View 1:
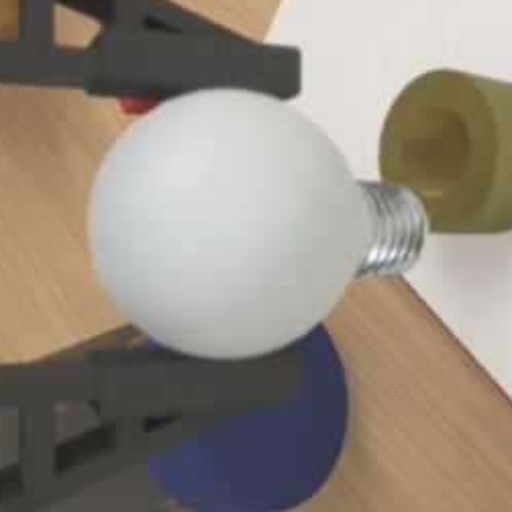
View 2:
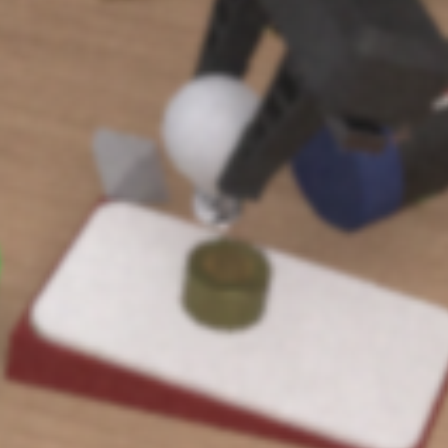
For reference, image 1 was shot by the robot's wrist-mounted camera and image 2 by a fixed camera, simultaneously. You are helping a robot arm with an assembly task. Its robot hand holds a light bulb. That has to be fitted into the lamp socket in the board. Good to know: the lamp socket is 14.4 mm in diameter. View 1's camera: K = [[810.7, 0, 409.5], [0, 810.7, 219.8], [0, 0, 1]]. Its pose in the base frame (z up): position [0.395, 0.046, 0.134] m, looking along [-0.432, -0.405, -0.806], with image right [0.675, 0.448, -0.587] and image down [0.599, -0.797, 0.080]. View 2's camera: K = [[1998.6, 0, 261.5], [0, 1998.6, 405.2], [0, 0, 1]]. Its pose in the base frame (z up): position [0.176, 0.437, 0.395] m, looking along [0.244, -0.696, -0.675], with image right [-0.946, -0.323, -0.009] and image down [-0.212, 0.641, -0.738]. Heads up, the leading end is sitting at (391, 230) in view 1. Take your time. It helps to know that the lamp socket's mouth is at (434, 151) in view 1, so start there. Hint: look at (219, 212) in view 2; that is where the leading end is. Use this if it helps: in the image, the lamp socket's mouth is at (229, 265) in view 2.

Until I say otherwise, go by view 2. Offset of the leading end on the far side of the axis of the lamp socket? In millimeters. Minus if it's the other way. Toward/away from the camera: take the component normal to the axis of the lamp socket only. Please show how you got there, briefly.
View 2: leading end at (219, 212), lamp socket at (229, 265)
View 1: leading end at (391, 230), lamp socket at (434, 151)
Let g be the gap along the axis, d the offset away from view 2's camera, and s the offset to the right in view 2
s ≈ -5.5 mm
In view 2 it looks 14.9 mm out along the axis: 0.75 g + 0.66 d = 14.9
In view 1 it looks 12.2 mm across the axis (down is positive): 0.96 d - 0.26 s = 12.2
Solving: g = 10.0 mm, d = 11.2 mm
So: 11.2
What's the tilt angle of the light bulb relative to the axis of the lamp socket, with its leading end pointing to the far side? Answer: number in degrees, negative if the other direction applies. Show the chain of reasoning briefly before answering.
Leading end at (219, 212)
30 mm back along its center line: (216, 135)
If it were straight, that would be at (232, 131)
The difference has a component of 5.3 px to the near side
At about 2.16 px/mm, that's 5.3 / 2.16 = 2.5 mm
Its back end leans asin(2.5 / 30) = 5° that way, so its leading end points to the far side
So: 5
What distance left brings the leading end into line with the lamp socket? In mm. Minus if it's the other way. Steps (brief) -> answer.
Leading end at (219, 212), lamp socket at (229, 265)
Gap along the axis ≈ 10.1 mm
Pushed straight in, it lands at (214, 238)
Its miss has a component of 18.7 px left
Scale that way ≈ 3.39 px/mm
Offset = 18.7 / 3.39 = 5.5 mm
So: -5.5
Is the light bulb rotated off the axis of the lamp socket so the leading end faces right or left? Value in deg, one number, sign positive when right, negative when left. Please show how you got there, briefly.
Leading end at (219, 212)
30 mm back along its center line: (216, 135)
If it were straight, that would be at (232, 131)
The difference has a component of 14.7 px left
At about 3.54 px/mm, that's 14.7 / 3.54 = 4.2 mm
Its back end leans asin(4.2 / 30) = 8° that way, so its leading end points right
So: 8
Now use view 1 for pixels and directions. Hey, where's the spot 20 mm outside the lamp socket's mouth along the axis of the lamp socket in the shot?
(338, 140)
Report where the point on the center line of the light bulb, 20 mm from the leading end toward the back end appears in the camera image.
(299, 226)
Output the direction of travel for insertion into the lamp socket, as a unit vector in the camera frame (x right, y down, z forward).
[0.68, 0.01, 0.73]
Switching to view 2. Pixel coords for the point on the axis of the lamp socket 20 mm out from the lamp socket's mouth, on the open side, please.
(238, 213)
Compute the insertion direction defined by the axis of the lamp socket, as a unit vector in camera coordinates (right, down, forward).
[-0.14, 0.70, 0.70]
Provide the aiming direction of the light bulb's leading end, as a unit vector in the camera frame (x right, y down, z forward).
[0.01, 0.65, 0.76]
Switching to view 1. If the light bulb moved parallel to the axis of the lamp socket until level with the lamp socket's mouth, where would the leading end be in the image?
(436, 230)
